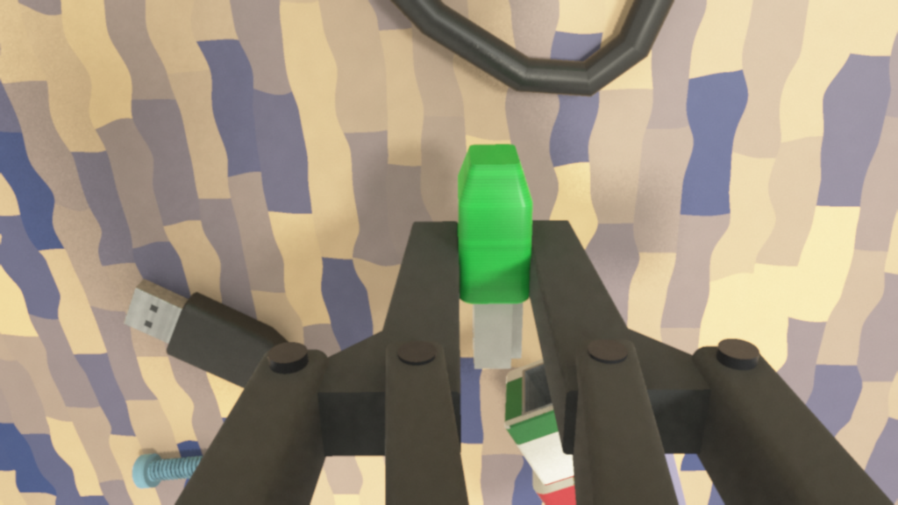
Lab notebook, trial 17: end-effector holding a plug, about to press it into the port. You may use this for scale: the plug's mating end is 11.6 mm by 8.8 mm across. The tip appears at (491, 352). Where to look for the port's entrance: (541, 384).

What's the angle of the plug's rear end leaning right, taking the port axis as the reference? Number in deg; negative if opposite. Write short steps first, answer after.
Tip at (491, 352)
30 mm back along its center line: (493, 202)
If it were straight, that would be at (408, 225)
The difference has a component of 83.1 px right
At about 5.81 px/mm, that's 83.1 / 5.81 = 14.3 mm
Its rear end leans asin(14.3 / 30) = 28° that way, so its tip points left
Final answer: 28

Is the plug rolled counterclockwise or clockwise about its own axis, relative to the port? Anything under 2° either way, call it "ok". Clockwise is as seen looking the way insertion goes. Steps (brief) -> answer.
Across its tip, its midline runs from (467, 352) to (514, 351)
Matched to the port, that would run from (467, 350) to (514, 353)
So it's rolled about 7° counterclockwise
Final answer: counterclockwise

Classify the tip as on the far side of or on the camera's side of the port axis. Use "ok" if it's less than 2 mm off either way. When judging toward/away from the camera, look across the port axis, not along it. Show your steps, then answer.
Tip at (491, 352), port at (541, 384)
Gap along the axis ≈ 9.5 mm
Pushed straight in, it lands at (514, 387)
Its miss has a component of 12.5 px away from the camera
Scale that way ≈ 3.05 px/mm
Offset = 12.5 / 3.05 = 4.1 mm
Final answer: far side

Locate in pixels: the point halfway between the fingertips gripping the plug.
(490, 243)

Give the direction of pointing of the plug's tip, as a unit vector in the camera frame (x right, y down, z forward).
[0.01, 0.91, 0.41]

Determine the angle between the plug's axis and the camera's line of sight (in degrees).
58°

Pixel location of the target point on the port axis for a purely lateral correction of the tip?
(518, 348)
